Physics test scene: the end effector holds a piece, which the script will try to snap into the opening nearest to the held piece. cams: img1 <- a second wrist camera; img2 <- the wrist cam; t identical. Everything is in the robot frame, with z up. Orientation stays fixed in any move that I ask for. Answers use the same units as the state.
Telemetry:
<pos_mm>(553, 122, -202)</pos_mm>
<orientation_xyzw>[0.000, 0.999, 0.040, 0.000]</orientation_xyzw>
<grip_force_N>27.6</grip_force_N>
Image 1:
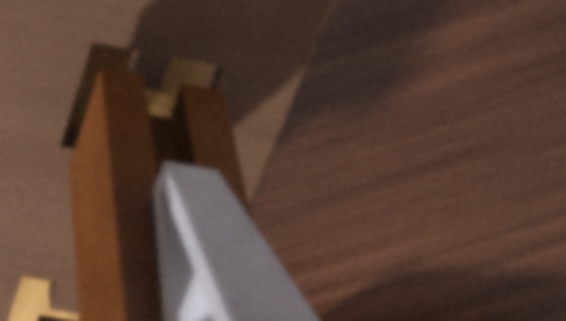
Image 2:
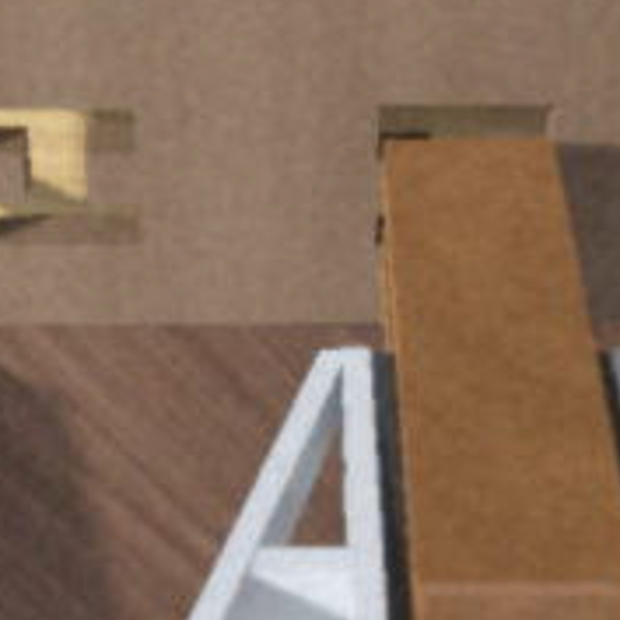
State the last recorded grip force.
27.6 N

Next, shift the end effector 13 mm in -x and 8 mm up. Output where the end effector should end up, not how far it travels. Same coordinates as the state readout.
(540, 122, -194)
